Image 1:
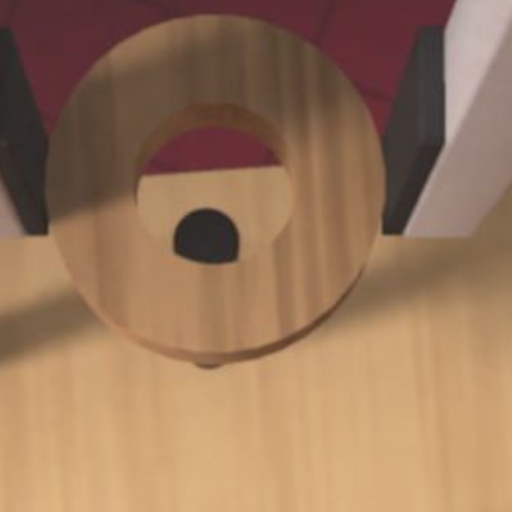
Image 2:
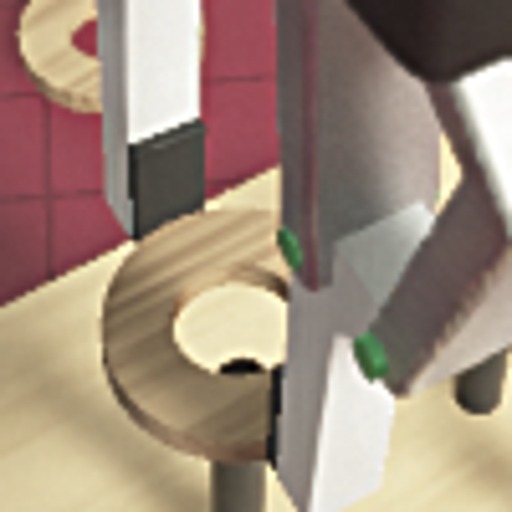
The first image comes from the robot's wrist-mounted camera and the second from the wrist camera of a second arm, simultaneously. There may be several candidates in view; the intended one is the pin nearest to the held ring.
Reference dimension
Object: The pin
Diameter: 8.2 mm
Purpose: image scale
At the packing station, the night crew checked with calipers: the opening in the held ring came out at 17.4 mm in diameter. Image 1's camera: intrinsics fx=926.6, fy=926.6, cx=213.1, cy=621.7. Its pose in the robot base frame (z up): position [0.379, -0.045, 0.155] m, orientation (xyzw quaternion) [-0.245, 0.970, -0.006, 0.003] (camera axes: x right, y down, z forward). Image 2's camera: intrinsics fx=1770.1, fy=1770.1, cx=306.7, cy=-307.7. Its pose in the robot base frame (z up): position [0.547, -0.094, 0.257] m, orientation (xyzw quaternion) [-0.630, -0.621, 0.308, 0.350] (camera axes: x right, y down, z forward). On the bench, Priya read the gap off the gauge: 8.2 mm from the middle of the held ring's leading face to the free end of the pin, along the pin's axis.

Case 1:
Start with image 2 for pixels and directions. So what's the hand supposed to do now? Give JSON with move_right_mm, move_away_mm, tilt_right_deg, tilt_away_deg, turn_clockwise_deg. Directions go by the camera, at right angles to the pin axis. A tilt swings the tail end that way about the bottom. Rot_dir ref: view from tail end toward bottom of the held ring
{"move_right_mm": 0.9, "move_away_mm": -0.6, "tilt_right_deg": 0, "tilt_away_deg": 0, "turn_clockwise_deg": 0}
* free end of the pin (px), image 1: [206, 239]
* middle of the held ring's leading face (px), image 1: [214, 203]
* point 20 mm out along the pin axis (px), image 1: [204, 152]
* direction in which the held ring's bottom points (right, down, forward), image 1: [0.00, 0.01, 1.00]
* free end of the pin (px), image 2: [242, 380]
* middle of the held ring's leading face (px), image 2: [237, 339]
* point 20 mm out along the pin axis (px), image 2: [246, 287]
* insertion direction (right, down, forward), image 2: [-0.05, 0.82, 0.57]
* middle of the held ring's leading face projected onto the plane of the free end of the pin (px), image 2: [235, 376]
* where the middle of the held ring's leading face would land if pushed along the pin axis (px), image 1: [215, 235]
